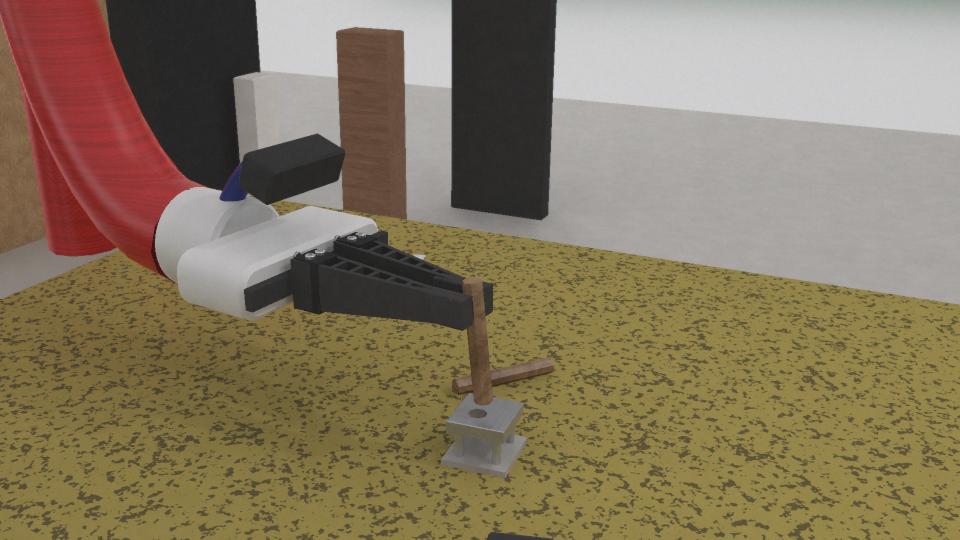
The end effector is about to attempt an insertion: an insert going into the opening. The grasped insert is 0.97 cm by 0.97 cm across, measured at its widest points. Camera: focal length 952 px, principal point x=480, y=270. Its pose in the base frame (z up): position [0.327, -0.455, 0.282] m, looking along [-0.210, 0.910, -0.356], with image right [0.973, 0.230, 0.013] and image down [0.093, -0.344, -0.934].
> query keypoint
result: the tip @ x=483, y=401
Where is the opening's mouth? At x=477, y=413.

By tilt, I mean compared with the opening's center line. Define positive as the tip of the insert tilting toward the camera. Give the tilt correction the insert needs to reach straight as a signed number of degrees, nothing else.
-2
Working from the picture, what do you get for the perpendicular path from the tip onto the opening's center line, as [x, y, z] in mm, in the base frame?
[-3.5, 1.6, 0.0]
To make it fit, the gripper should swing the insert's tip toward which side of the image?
Left
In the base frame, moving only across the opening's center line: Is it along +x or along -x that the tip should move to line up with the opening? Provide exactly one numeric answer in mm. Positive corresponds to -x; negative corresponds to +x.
+3.5
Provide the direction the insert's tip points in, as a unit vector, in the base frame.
[0.11, -0.02, -0.99]
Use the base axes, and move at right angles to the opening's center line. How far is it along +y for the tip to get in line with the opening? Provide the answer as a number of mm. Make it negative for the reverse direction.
+1.6
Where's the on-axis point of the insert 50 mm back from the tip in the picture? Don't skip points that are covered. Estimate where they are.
x=475, y=314
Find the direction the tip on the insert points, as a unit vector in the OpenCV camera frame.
[0.09, 0.94, 0.32]
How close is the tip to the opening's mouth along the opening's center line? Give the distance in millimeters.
8.6 mm
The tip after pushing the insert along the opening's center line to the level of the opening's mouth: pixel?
x=483, y=415
